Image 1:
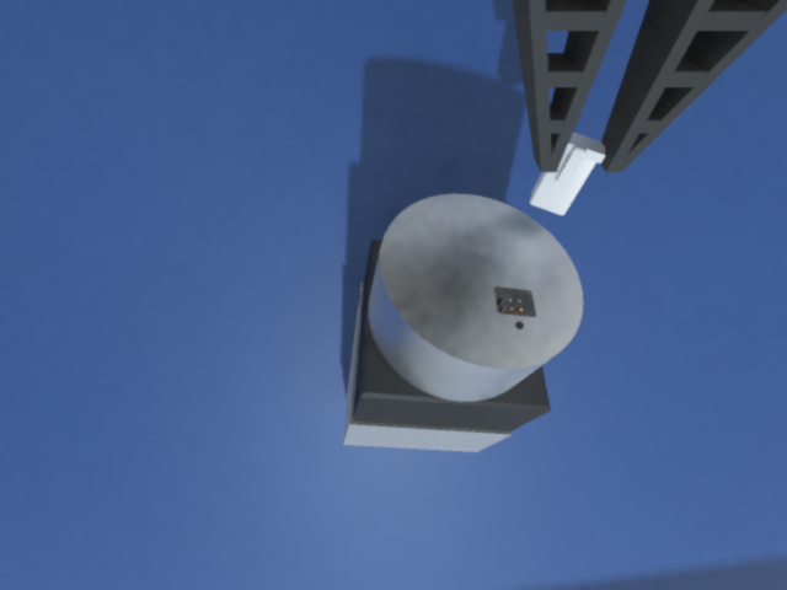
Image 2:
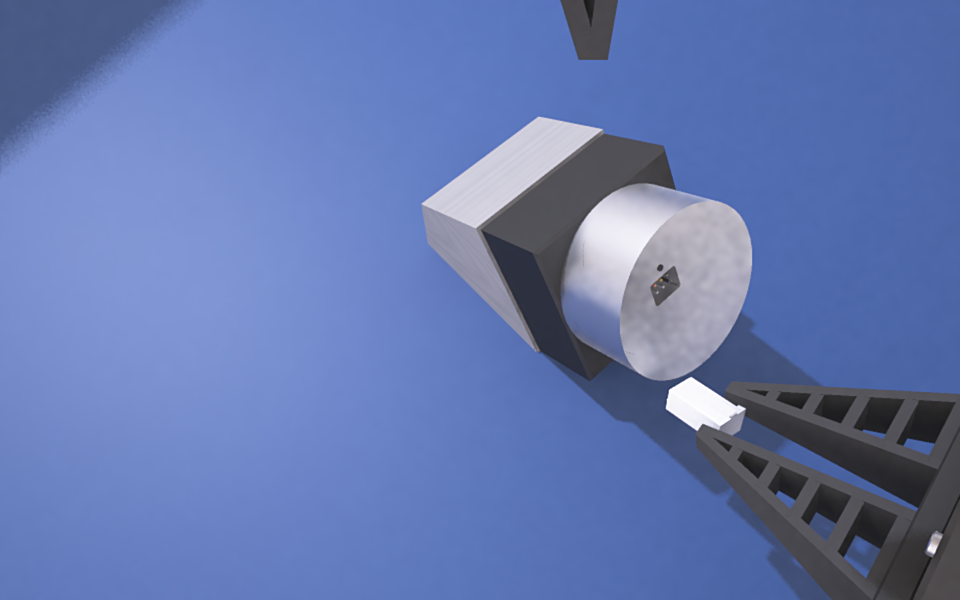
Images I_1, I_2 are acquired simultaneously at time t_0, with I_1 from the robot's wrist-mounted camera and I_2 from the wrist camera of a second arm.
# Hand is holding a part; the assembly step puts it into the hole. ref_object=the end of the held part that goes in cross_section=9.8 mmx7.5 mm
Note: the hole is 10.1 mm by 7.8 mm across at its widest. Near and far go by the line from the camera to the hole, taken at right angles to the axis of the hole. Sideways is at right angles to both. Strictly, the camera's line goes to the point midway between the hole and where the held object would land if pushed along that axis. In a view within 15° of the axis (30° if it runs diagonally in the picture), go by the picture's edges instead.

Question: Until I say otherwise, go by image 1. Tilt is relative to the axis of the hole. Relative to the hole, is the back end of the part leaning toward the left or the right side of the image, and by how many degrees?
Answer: Toward the left side, 5.9 degrees
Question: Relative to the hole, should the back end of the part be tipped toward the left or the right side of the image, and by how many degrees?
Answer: Toward the right side, 5.9 degrees
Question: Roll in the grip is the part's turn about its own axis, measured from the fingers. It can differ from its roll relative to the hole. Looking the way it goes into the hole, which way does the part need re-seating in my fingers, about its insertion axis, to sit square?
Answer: Counterclockwise
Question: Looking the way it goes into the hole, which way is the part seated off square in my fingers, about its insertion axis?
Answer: Clockwise
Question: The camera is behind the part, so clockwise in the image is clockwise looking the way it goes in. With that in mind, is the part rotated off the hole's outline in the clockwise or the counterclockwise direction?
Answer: It's rotated off in the clockwise direction.
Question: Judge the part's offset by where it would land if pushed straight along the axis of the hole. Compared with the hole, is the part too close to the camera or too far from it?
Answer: Too far
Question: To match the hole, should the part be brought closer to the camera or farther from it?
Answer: Closer
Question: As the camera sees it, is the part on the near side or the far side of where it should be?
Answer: the far side
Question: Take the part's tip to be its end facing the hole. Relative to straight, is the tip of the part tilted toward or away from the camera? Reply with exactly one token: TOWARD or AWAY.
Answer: TOWARD
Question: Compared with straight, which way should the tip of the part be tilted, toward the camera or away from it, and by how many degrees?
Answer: Away from the camera, 8.3°
